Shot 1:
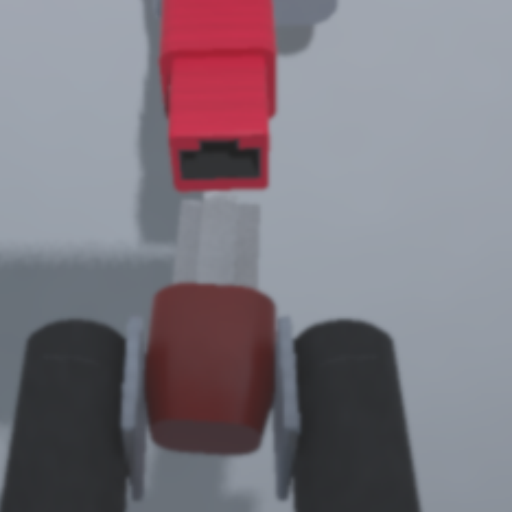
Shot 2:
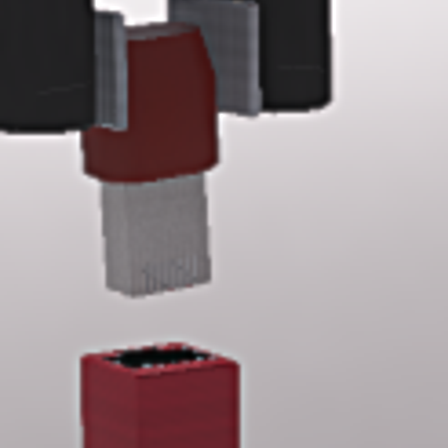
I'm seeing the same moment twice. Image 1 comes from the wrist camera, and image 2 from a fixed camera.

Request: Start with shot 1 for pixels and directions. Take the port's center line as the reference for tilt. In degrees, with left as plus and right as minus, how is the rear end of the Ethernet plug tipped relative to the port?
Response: +4°

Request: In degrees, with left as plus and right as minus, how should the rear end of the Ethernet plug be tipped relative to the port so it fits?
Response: -4°
